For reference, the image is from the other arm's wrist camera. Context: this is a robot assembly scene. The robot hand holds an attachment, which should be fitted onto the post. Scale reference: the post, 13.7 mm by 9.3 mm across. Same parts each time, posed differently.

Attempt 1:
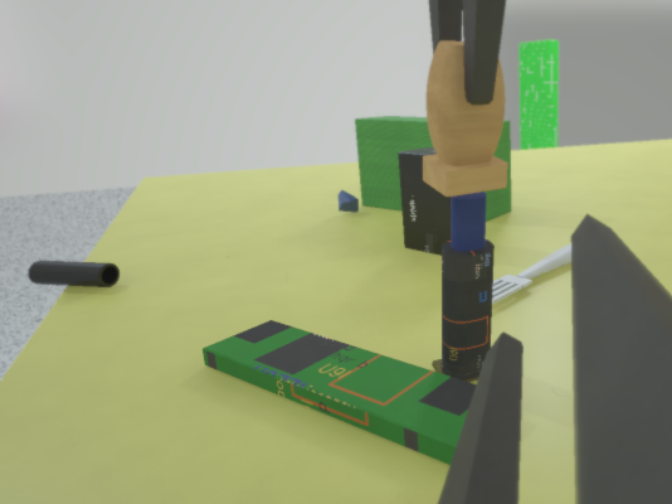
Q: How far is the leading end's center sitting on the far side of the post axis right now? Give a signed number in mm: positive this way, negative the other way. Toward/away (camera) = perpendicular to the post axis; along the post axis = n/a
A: -6.3

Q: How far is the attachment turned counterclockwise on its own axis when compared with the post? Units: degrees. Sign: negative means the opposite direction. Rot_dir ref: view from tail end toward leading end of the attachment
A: +9

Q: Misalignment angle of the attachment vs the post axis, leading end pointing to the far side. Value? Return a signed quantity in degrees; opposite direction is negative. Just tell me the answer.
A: 0

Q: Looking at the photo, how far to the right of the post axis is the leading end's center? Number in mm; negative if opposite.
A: -1.7

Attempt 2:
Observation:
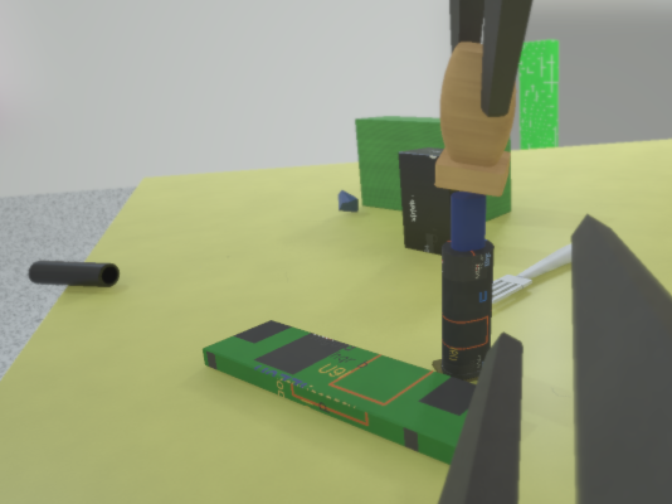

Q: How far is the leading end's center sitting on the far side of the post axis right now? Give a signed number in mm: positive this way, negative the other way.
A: +1.0

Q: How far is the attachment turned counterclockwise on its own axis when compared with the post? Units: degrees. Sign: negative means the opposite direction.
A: -31

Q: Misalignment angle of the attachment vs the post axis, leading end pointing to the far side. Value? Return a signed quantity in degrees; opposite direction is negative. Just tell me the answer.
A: +9

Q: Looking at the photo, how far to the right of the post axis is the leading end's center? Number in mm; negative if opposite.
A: +1.4

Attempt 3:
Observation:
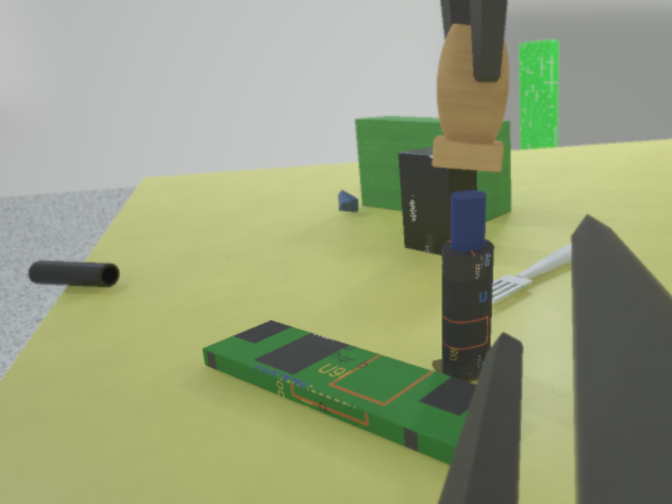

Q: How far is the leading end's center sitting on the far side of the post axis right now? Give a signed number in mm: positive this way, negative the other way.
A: +1.4

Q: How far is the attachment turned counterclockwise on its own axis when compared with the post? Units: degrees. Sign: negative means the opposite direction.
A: -21

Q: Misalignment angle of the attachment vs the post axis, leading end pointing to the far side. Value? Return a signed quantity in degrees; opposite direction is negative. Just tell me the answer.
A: -8

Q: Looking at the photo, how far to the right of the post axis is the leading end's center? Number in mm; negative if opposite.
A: -0.7

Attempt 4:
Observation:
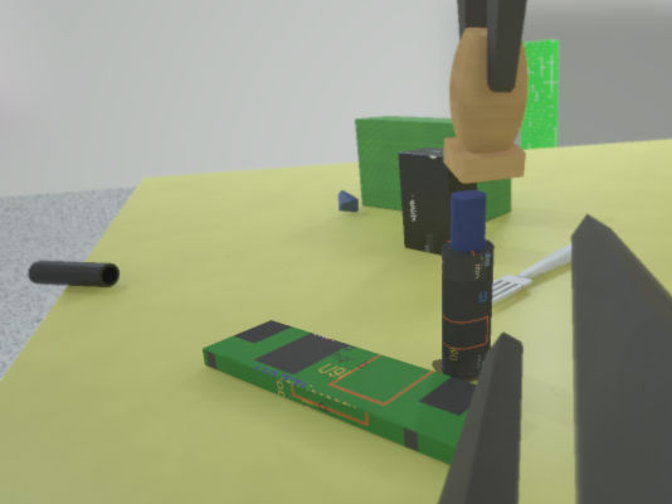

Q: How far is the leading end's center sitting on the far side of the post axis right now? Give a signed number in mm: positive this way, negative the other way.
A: -1.9

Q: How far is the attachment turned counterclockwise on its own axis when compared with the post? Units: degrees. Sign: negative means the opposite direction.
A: +2

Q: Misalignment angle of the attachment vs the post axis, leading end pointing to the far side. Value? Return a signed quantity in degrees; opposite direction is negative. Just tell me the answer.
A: +7

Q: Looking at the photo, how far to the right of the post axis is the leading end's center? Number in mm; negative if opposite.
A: +5.2

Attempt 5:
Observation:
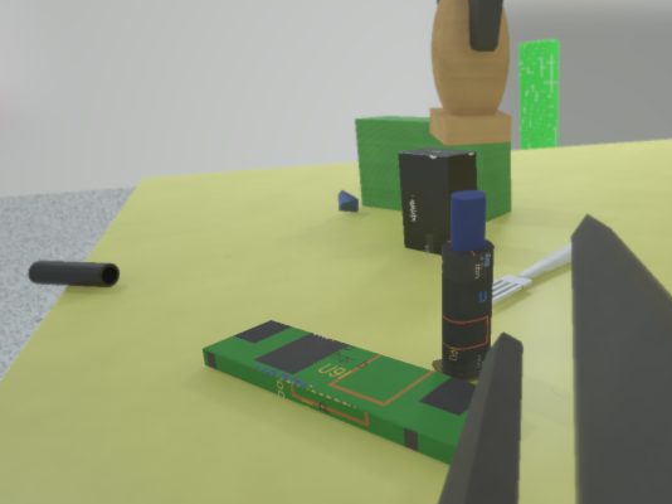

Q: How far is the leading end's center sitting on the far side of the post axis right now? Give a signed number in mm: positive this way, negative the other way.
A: -0.2

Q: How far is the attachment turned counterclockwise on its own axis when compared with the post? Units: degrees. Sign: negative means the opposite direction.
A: 0

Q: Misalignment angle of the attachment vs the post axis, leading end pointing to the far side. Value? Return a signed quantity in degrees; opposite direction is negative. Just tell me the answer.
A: 0

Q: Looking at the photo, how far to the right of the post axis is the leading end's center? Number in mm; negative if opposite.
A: -0.1

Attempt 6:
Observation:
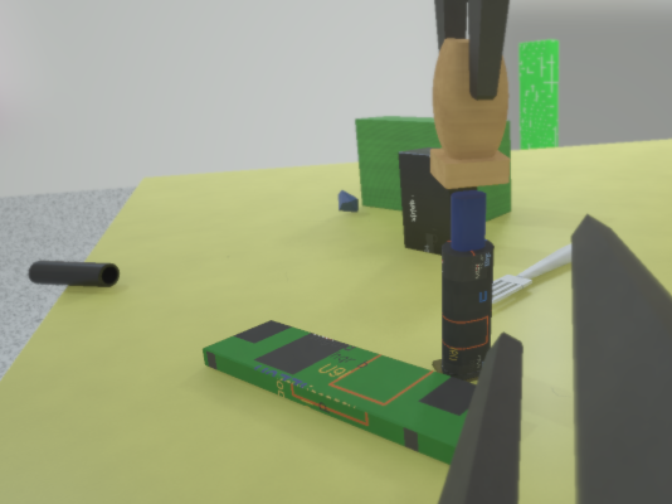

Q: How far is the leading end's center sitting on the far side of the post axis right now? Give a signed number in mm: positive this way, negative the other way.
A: 0.0

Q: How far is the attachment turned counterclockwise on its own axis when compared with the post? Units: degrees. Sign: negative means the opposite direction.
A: 0

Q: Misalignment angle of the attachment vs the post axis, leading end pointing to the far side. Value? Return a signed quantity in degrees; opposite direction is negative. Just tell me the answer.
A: 0

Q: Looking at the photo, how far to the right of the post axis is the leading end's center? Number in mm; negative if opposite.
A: 0.0

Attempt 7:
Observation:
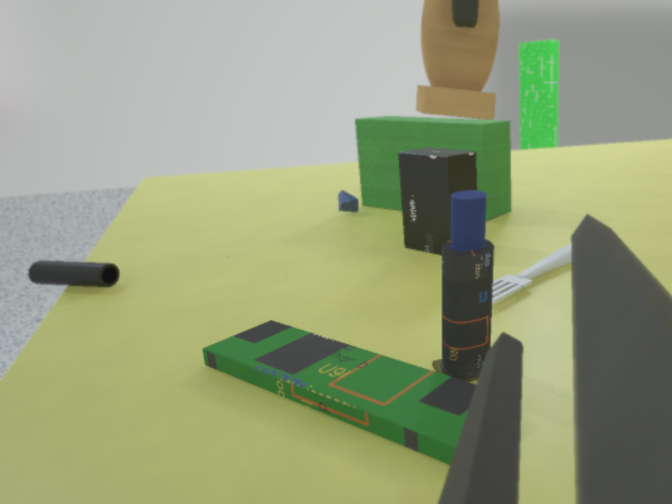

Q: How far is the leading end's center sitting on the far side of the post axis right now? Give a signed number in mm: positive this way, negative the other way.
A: -1.3

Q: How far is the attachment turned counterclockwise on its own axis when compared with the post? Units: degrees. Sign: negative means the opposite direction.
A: -8

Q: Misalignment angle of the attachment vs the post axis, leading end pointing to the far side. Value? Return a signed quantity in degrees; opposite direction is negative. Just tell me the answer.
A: -9

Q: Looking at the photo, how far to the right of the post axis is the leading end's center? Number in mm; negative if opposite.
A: -5.8

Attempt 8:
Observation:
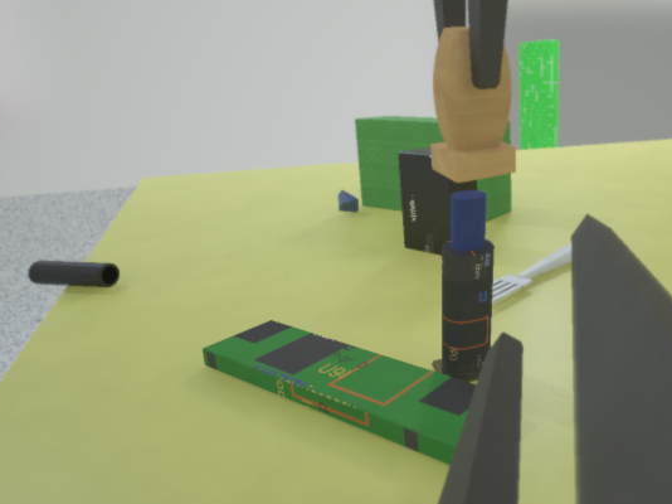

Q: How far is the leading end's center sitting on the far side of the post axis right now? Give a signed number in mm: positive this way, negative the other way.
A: -4.3

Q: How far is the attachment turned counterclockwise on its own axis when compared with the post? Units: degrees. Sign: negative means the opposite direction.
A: +10

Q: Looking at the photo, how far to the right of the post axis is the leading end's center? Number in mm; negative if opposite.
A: +1.7
